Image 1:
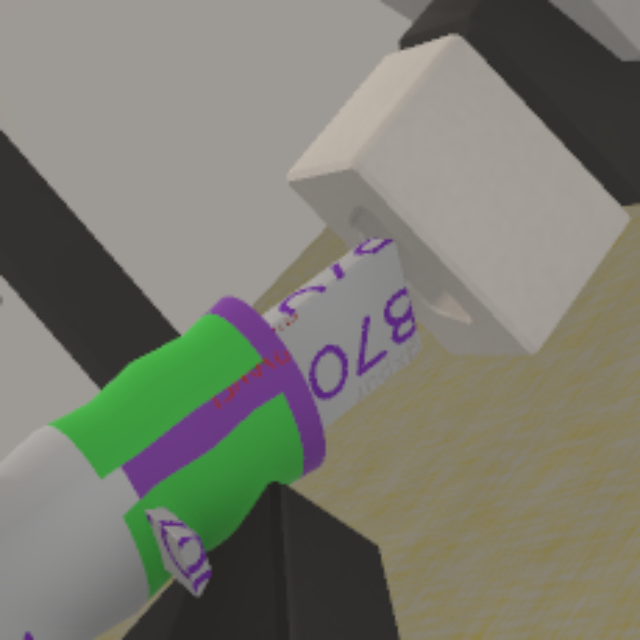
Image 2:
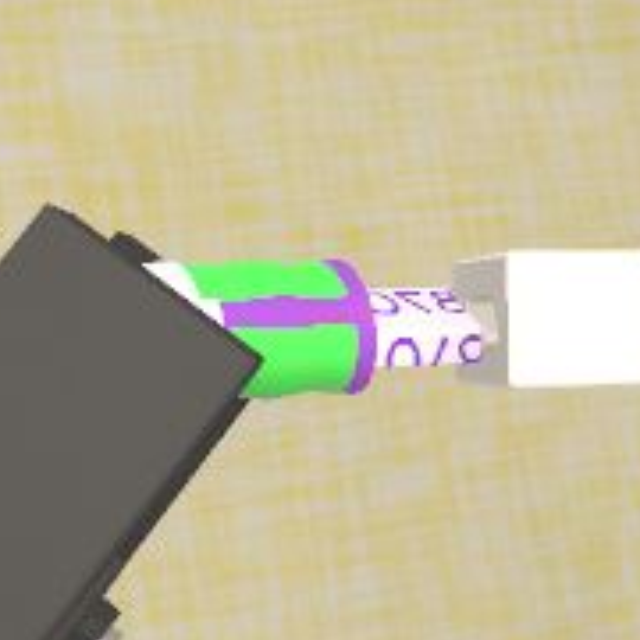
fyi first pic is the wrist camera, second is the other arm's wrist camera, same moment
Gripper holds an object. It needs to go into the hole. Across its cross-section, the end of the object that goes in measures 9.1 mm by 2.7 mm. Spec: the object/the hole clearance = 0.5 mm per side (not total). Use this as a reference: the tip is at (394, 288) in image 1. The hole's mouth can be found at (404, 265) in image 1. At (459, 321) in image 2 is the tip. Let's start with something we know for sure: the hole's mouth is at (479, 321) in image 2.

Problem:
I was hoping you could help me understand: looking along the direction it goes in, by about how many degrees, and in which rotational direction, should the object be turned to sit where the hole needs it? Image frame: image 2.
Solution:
29° counterclockwise
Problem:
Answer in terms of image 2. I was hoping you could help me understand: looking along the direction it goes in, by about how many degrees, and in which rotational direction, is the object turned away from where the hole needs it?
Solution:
29° clockwise
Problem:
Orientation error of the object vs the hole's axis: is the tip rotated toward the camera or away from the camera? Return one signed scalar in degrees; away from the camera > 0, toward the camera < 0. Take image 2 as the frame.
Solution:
15
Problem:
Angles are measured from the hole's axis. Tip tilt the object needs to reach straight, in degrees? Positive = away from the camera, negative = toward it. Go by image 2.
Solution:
-15°
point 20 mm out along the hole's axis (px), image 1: (206, 522)
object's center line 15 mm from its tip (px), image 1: (210, 427)
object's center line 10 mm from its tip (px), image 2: (347, 325)
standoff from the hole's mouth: 2 mm
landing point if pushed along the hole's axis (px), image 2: (477, 321)
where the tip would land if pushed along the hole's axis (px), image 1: (408, 270)
